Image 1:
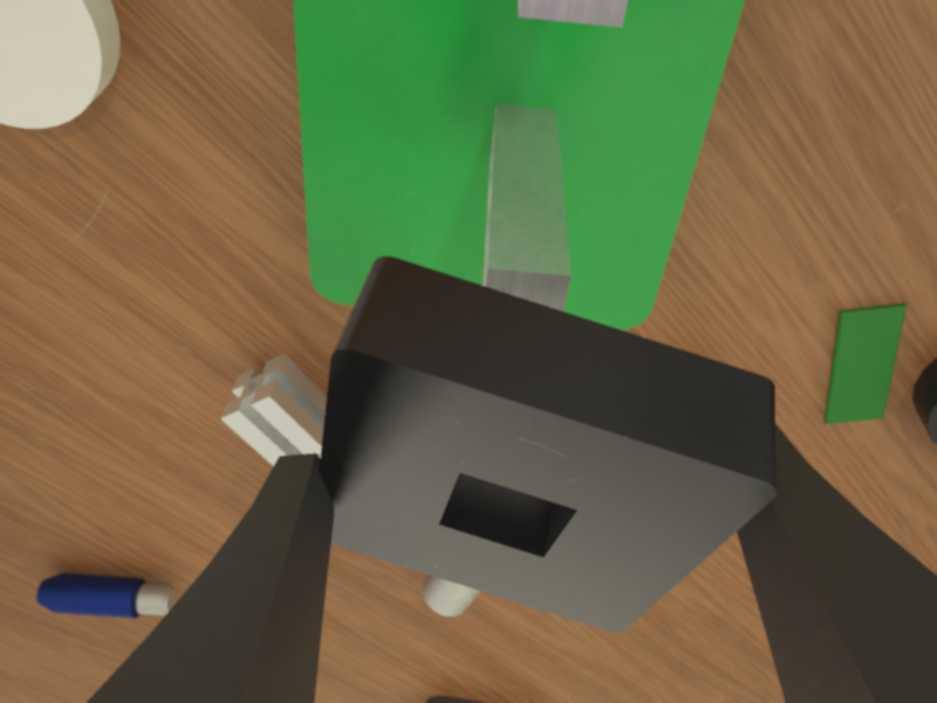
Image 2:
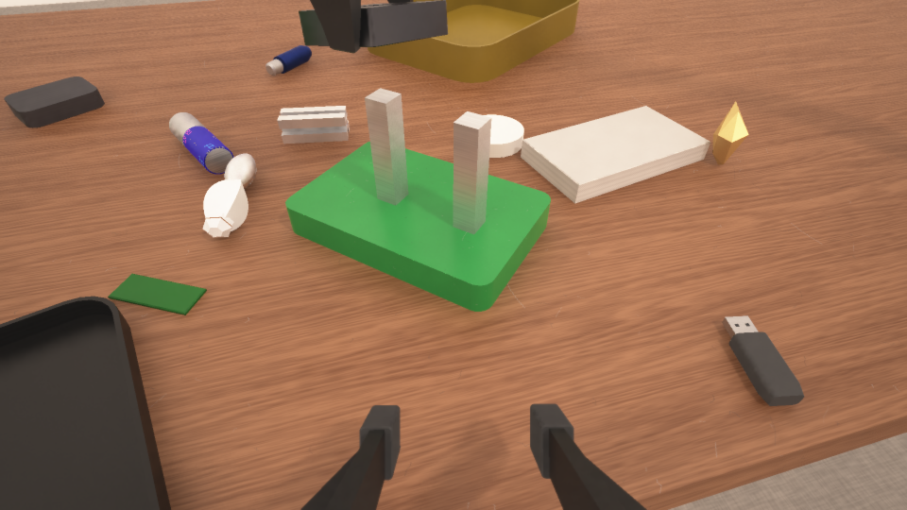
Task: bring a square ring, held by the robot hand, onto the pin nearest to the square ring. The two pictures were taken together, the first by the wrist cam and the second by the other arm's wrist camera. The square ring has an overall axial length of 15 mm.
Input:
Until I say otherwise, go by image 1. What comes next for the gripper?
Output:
Tilt the square ring's back end 11.2° right and 8.7° toward the camera, pivoting on its leading end. Turn it 8.4° counterclockwise, as seen from its back end. Then push it straight on.
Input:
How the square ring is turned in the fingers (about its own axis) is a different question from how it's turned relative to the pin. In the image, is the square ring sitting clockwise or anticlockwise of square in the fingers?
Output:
clockwise
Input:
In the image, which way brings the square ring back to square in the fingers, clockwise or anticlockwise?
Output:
anticlockwise
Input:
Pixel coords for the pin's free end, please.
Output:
(524, 305)
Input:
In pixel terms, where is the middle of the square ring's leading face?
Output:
(525, 425)
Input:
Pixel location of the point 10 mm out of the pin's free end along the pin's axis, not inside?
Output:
(524, 343)
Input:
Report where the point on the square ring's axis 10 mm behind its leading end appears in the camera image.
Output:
(511, 486)
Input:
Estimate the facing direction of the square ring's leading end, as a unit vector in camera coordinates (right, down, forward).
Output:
[0.23, -0.75, 0.62]
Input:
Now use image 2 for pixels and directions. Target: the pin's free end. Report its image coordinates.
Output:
(382, 95)
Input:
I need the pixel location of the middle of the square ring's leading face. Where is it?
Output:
(377, 39)
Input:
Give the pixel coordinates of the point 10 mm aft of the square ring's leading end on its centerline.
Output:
(374, 16)
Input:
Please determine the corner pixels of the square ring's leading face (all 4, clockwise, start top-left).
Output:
(302, 45), (379, 34), (450, 34), (374, 47)
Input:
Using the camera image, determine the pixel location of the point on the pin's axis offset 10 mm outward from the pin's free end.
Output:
(381, 76)
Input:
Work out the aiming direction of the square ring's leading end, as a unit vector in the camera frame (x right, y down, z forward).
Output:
[0.06, 0.87, 0.48]
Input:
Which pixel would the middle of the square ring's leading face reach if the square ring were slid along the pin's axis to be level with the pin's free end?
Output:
(382, 95)
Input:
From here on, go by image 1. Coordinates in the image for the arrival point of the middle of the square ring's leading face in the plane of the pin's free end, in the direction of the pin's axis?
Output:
(524, 305)
